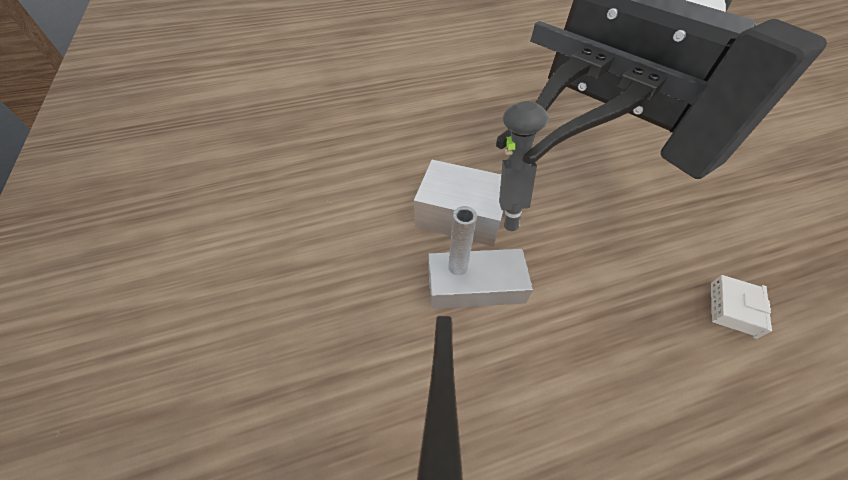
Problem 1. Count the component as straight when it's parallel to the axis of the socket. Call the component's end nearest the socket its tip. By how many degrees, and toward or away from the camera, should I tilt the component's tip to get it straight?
7 degrees, away from the camera.
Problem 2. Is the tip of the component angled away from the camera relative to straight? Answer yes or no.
no
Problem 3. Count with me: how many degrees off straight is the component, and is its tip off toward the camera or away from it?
7 degrees, toward the camera.
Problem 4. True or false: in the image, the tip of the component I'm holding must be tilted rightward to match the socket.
False
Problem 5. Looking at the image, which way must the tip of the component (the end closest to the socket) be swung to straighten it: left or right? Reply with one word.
left
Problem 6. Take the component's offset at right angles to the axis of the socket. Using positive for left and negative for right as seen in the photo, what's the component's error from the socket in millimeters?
-22.3 mm
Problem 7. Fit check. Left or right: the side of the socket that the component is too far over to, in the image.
Right
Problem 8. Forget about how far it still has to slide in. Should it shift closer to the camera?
No
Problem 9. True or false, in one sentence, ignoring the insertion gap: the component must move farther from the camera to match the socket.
True, it must move farther from the camera.
